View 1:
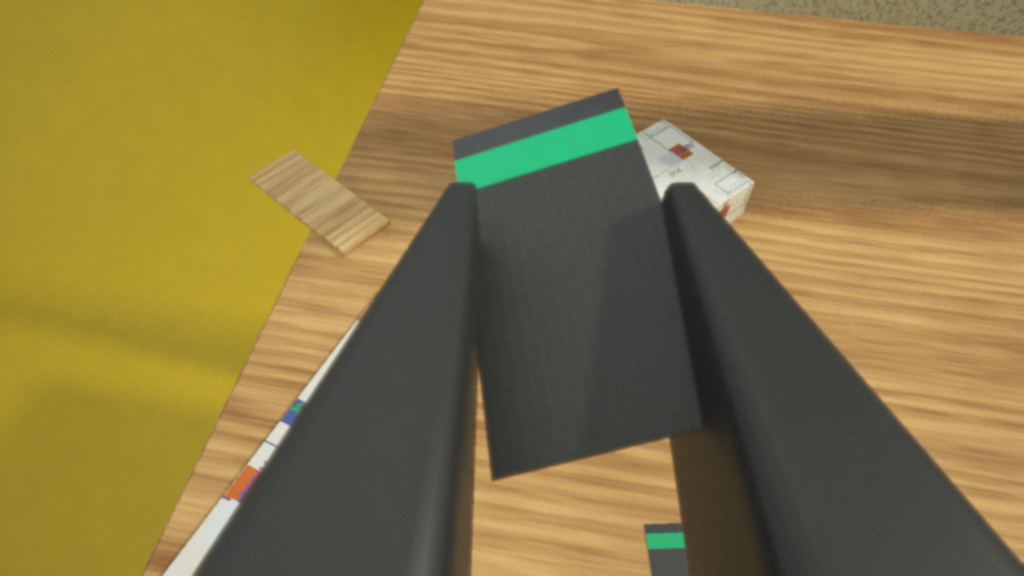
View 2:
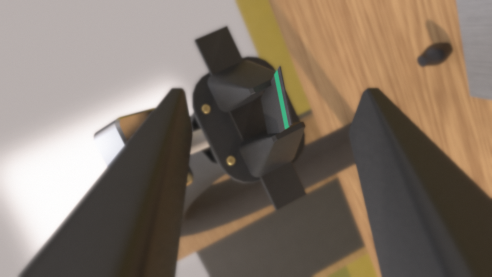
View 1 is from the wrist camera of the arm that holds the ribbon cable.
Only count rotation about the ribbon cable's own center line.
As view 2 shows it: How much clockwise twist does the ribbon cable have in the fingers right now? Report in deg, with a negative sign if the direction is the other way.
16
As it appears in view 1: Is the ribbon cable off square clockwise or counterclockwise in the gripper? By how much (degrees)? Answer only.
Counterclockwise, 16°
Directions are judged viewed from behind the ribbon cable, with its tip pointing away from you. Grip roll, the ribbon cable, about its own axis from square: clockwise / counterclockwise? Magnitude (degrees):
Counterclockwise, 16°
